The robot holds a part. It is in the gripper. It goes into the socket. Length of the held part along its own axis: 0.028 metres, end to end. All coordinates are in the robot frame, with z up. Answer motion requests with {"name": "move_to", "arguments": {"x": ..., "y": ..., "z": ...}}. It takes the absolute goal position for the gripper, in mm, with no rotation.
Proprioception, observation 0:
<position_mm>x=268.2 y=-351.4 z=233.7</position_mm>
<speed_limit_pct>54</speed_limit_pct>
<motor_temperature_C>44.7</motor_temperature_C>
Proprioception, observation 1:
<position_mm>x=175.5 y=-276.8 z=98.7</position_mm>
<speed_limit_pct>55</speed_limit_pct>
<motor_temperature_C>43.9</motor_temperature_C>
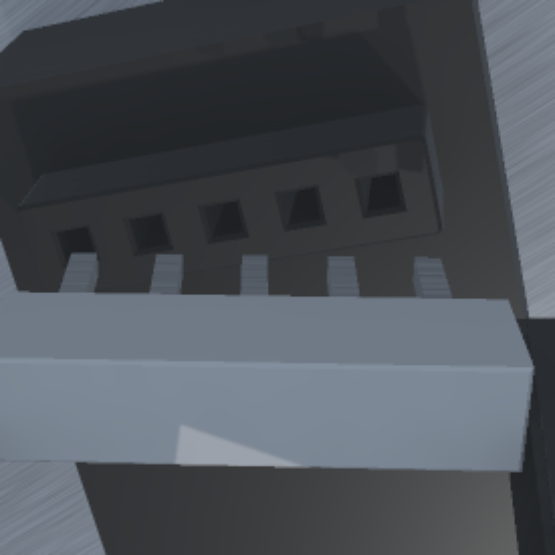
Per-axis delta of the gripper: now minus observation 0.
x=-92.7 y=74.6 z=-135.0
